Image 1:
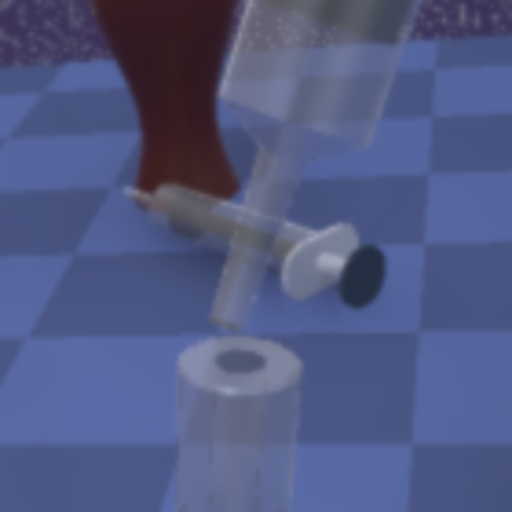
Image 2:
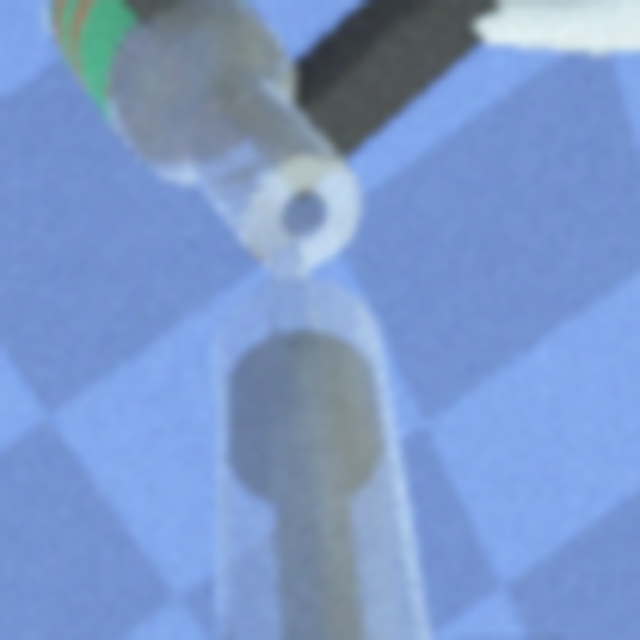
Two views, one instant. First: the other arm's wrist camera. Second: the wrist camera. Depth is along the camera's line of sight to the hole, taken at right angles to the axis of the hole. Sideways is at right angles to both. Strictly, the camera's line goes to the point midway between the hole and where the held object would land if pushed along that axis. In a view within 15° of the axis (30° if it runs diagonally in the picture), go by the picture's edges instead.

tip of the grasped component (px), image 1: [226, 325]
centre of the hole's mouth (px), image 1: [240, 361]
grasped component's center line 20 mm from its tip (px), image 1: [299, 103]
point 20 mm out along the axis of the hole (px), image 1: [250, 137]
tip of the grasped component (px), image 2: [288, 260]
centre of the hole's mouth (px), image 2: [304, 215]
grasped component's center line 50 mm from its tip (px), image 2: [316, 562]
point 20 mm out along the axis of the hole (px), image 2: [397, 329]
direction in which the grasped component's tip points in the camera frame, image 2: [-0.02, -0.54, 0.84]
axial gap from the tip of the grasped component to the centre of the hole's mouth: 0.19 cm
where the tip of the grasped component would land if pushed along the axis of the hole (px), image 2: [280, 250]
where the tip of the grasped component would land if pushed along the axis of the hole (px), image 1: [225, 344]

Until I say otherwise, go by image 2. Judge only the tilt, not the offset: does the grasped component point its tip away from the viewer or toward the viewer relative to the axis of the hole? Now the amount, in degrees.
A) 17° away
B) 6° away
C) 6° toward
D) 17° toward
A

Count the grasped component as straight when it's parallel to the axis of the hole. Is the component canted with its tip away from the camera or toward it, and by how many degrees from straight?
Tip away from the camera, 17°

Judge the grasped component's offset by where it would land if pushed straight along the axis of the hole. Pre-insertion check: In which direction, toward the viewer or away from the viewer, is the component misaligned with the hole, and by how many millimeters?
Away from the viewer, 1.3 mm

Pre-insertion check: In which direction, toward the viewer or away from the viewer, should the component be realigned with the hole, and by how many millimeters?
Toward the viewer, 1.3 mm

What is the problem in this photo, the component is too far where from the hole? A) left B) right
A

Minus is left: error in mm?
-3.5 mm

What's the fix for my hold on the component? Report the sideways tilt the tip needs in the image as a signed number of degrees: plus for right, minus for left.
-13°

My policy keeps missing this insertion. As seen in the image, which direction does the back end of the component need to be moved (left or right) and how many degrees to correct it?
Right, 13 degrees

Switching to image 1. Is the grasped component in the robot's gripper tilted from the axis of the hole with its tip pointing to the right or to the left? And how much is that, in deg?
left, 16°

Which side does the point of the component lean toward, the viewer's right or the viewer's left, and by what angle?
The viewer's left, 16°
